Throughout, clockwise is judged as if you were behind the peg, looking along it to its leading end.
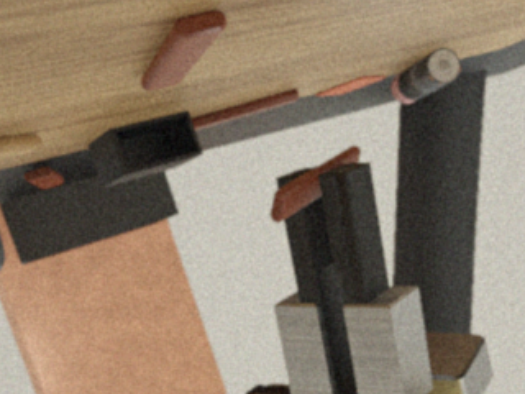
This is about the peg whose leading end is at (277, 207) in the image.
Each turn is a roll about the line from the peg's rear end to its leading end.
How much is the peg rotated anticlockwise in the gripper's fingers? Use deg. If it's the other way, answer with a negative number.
29
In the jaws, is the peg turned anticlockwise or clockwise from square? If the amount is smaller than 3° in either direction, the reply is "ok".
anticlockwise
